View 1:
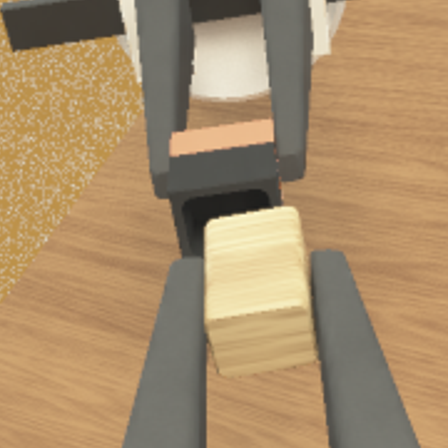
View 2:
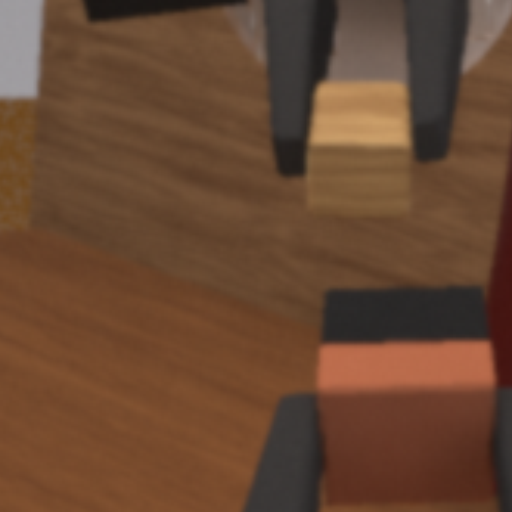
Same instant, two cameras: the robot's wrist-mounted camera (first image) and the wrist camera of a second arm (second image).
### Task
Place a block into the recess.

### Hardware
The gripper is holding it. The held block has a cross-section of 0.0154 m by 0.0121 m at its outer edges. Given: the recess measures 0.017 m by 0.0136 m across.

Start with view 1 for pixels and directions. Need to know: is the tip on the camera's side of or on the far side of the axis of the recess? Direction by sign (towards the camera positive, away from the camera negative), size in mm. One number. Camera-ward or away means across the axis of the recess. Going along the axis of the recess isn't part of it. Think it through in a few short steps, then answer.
View 1: tip at [256, 242], recess at [229, 223]
View 2: tip at [359, 182], recess at [405, 343]
Let g be the gap along the axis, d the offset away from view 1's camera, and s the offset to the right in view 1
s ≈ 4.8 mm
In view 1 it looks 3.1 mm out along the axis: 0.51 g + 0.86 d - 0.02 s = 3.1
In view 2 it looks 24.1 mm out along the axis: 0.51 g - 0.86 d - 0.1 s = 24.1
Solving: g = 27.2 mm, d = -12.4 mm
Answer: 12.4
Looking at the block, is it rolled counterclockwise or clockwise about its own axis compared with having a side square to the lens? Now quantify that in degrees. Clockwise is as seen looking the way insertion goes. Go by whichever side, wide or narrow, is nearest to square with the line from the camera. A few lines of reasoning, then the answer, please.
Across its tip, its midline runs from [214, 249] to [299, 234]
Square to the camera, that would run from [213, 244] to [300, 239]
So it's rolled about 8° counterclockwise
Answer: counterclockwise, 8°
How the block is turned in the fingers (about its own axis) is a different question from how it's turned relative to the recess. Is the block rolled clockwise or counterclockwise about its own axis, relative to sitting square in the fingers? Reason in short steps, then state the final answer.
Across its tip, its midline runs from [214, 249] to [299, 234]
Square in the fingers, that would run from [213, 244] to [300, 239]
So it's rolled about 8° counterclockwise
Answer: counterclockwise
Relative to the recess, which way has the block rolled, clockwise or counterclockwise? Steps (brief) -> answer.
Across its tip, its midline runs from [214, 249] to [299, 234]
Matched to the recess, that would run from [213, 247] to [300, 236]
So it's rolled about 3° counterclockwise
Answer: counterclockwise
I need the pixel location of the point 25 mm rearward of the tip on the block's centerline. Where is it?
[261, 334]
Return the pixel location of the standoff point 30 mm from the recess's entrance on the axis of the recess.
[230, 314]
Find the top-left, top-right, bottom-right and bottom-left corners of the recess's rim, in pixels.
[179, 199], [267, 186], [276, 247], [192, 259]
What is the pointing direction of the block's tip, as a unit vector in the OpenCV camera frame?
[-0.01, -0.62, 0.78]
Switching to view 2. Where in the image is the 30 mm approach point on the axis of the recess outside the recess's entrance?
[402, 245]
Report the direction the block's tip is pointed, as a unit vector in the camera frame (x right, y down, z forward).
[0.00, 0.59, -0.81]
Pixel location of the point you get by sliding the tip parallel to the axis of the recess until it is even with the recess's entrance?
[356, 266]
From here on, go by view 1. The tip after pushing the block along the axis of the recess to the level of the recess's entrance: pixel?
[252, 164]
